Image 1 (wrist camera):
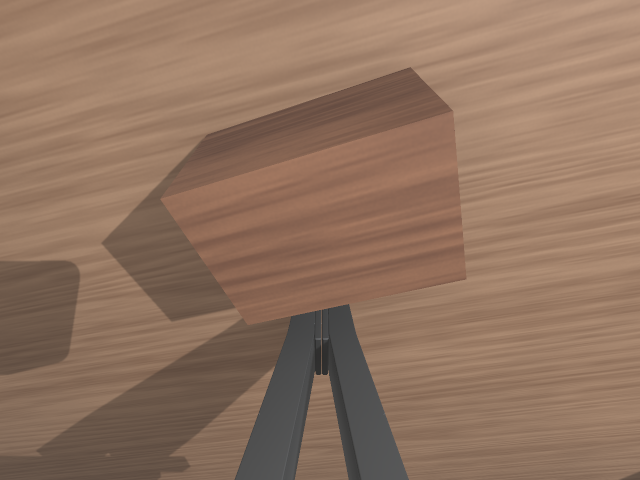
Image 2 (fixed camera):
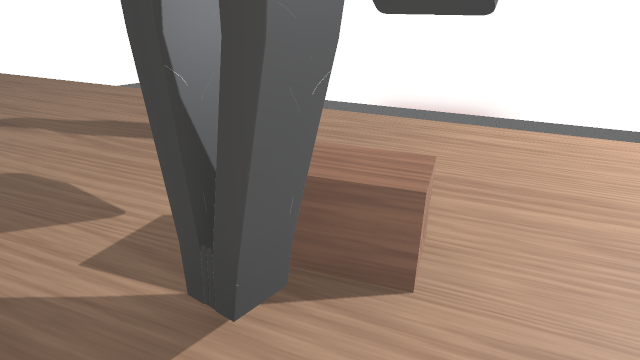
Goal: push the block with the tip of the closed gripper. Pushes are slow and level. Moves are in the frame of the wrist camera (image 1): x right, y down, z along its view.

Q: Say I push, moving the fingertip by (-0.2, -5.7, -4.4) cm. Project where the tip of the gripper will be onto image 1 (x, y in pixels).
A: (316, 145)

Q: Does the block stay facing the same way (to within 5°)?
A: No.
